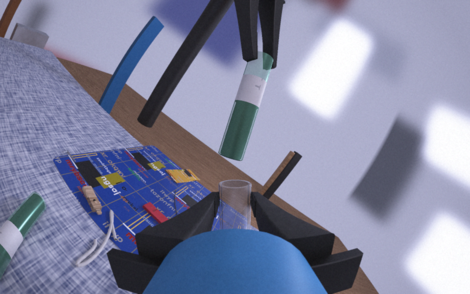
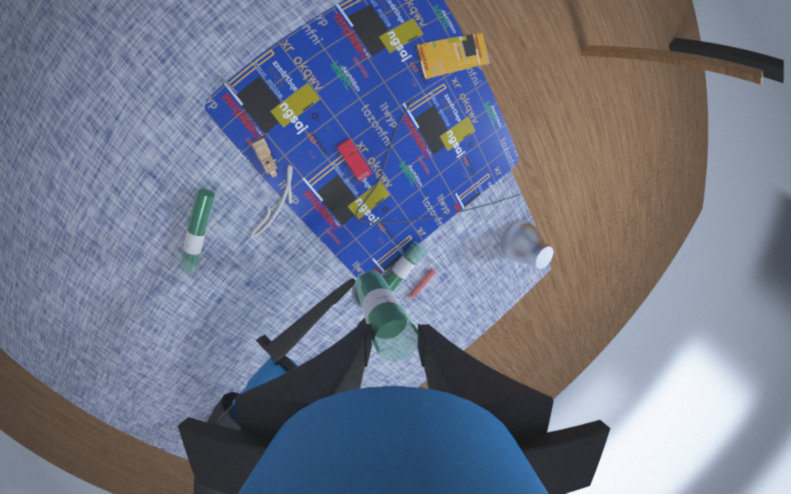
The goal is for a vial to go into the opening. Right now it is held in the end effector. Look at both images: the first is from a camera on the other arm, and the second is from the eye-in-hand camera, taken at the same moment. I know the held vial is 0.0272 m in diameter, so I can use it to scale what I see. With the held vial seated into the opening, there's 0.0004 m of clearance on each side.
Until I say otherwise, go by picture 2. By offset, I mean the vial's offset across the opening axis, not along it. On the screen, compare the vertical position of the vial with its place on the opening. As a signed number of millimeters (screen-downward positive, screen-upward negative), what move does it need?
+12 mm
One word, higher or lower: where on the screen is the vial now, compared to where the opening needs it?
higher
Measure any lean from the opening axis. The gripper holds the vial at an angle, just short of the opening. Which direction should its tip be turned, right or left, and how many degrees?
Right, 12.9 degrees
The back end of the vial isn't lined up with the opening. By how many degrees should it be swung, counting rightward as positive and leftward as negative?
-12.9°
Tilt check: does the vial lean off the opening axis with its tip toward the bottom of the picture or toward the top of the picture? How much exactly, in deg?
11.9° up
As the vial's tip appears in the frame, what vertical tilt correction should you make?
Tip tilted down
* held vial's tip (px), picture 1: (230, 157)
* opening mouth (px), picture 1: (234, 183)
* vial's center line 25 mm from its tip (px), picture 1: (237, 134)
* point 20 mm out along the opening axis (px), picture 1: (234, 164)
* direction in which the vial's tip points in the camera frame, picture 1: [-0.30, 0.95, 0.05]
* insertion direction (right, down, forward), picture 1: [0.00, 1.00, 0.06]
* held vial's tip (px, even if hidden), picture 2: (369, 283)
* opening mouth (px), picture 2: (367, 293)
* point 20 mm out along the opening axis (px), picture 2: (365, 295)
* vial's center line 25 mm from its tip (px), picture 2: (373, 291)
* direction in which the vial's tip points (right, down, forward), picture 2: [-0.21, -0.17, 0.96]
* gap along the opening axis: 26 mm
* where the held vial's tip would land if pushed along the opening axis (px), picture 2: (371, 281)
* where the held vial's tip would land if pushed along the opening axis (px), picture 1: (230, 180)
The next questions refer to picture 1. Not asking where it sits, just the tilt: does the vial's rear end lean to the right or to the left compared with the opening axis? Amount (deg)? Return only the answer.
17.7° right
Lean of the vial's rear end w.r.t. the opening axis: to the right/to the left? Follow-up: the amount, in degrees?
17.7° right
